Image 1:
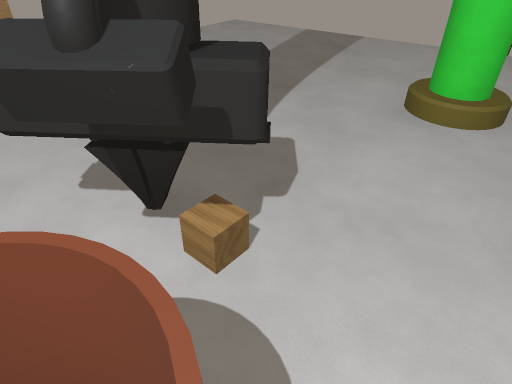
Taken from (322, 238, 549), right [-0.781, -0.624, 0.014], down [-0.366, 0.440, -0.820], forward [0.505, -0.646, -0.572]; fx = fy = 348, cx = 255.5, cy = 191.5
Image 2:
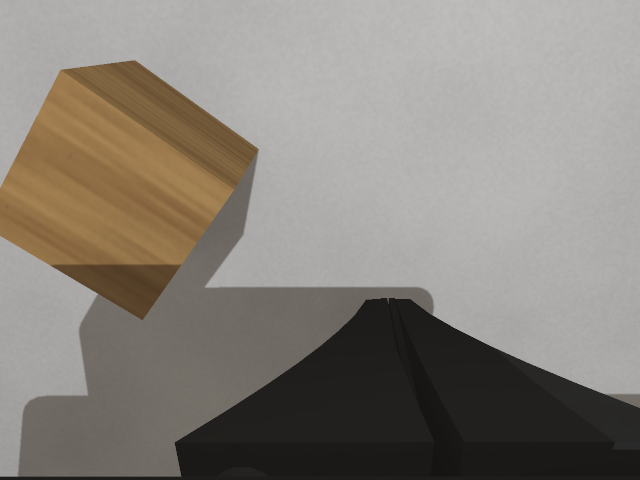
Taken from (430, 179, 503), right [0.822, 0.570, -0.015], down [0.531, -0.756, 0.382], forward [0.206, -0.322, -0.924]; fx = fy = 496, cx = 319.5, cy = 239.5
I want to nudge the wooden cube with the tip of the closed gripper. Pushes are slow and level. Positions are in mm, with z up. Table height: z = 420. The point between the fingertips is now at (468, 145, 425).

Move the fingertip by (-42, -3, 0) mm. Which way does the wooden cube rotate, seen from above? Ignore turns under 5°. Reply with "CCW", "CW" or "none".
CW

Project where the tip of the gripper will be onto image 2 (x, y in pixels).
(175, 219)

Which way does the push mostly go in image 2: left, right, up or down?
left

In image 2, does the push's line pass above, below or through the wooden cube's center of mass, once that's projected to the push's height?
Below it
